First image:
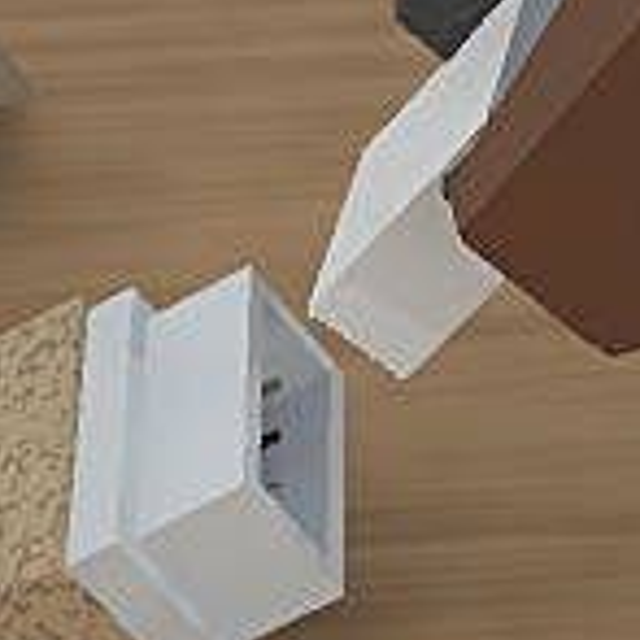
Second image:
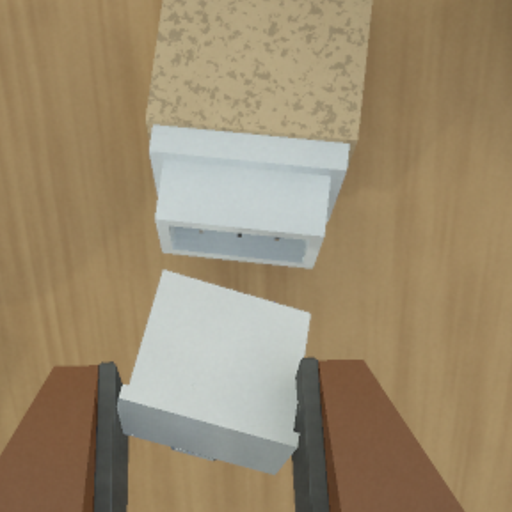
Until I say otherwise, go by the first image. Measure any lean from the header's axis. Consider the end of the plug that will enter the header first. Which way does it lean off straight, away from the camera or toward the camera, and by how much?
Away from the camera, 15.4°

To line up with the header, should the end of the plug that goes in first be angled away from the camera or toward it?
toward

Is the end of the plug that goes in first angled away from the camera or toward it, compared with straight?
away

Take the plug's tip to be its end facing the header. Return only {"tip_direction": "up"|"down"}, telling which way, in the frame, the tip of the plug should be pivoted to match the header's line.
{"tip_direction": "up"}

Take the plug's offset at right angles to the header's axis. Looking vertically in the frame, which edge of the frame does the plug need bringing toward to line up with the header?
The bottom edge

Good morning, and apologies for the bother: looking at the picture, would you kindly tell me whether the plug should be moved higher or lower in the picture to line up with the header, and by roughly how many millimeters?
Lower, by 8 mm

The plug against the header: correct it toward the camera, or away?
away

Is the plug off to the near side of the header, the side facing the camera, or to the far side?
near

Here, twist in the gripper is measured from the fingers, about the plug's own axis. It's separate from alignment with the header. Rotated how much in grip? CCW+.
-13.3°

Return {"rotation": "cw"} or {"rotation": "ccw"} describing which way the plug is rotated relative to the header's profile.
{"rotation": "cw"}

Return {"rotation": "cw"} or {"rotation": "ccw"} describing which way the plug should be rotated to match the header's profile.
{"rotation": "ccw"}
